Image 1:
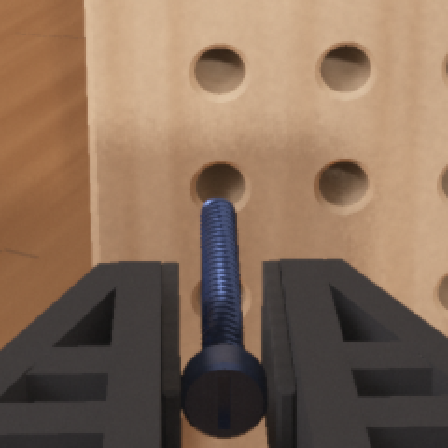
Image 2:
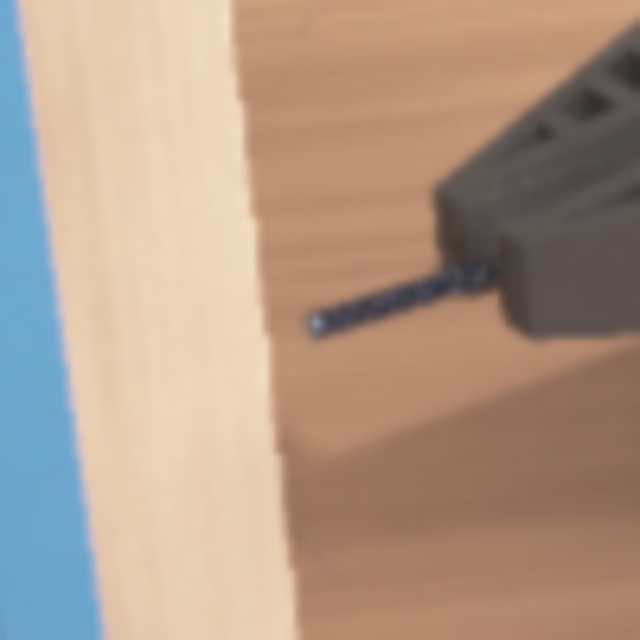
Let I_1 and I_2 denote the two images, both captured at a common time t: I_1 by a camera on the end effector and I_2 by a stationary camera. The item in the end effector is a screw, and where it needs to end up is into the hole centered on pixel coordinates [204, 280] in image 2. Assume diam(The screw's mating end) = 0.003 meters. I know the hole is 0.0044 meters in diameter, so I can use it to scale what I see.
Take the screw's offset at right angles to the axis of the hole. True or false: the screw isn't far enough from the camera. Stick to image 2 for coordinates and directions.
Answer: False
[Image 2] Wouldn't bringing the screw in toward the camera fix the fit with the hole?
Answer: Yes
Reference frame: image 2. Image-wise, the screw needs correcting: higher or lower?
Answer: Higher
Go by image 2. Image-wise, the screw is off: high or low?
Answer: Low
